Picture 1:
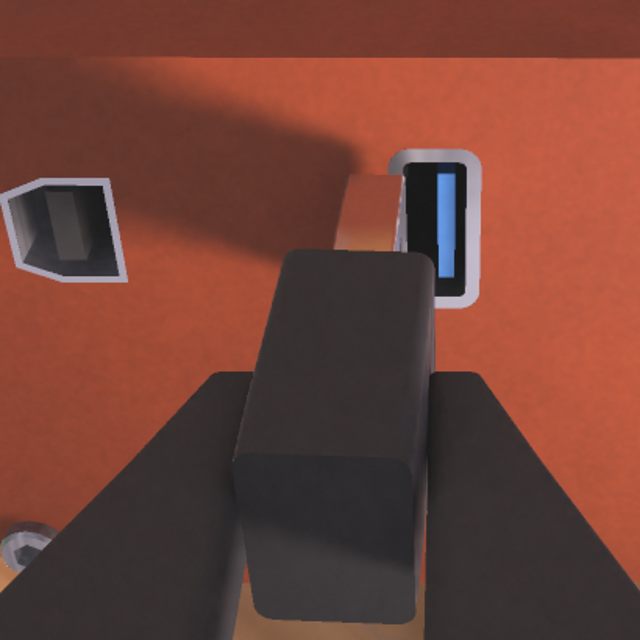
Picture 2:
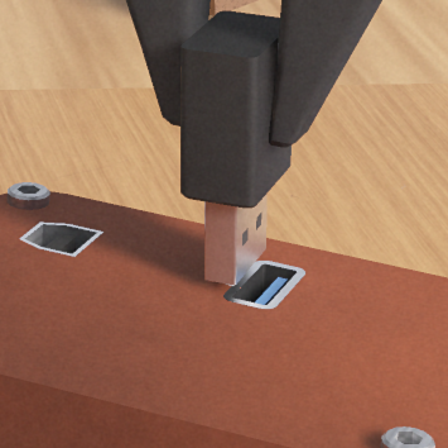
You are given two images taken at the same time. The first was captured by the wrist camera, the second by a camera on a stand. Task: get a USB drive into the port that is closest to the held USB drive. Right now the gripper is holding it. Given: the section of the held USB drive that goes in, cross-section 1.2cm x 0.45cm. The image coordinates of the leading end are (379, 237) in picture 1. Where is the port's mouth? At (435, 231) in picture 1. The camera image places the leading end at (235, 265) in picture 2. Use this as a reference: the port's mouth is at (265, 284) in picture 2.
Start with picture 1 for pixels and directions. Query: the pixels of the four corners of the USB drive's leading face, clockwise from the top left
(346, 171), (405, 173), (408, 298), (354, 297)
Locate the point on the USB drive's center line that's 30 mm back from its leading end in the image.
(333, 513)
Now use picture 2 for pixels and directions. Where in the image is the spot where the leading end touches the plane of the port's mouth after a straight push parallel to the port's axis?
(234, 276)
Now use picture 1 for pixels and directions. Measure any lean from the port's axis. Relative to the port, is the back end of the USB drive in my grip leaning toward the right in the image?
No
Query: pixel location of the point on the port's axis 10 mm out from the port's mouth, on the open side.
(434, 300)
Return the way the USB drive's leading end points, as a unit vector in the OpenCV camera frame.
[0.04, -0.65, 0.76]
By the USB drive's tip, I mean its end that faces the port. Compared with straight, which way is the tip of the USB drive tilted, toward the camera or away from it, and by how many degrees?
Toward the camera, 3.8°
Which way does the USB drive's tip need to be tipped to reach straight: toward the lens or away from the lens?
Away from the lens, by 3.8°.
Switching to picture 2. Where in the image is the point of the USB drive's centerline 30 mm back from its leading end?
(237, 52)
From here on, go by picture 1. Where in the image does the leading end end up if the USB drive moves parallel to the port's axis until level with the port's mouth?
(379, 227)
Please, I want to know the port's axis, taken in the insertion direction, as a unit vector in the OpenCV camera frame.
[-0.01, -0.60, 0.80]
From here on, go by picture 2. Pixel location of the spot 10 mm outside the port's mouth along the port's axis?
(271, 214)
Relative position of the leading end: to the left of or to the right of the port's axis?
Left
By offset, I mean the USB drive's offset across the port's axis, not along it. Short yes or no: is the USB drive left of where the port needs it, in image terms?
Yes
